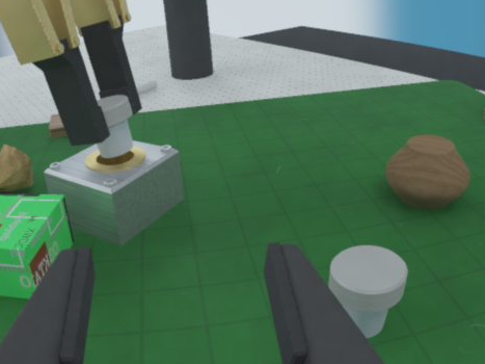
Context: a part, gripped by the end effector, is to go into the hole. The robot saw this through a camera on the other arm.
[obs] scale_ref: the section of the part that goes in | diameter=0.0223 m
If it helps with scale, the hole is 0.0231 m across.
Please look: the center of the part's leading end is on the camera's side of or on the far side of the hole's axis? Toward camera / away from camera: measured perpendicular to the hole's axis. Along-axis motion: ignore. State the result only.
far side

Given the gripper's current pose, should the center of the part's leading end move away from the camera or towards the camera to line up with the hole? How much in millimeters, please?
towards, 4.9 mm
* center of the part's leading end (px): [117, 150]
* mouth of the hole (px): [114, 157]
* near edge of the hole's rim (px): [116, 164]
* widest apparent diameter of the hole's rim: 39 px
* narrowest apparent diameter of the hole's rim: 15 px
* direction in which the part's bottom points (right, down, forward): [0.28, 0.92, 0.28]
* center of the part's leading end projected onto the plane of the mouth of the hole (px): [117, 153]
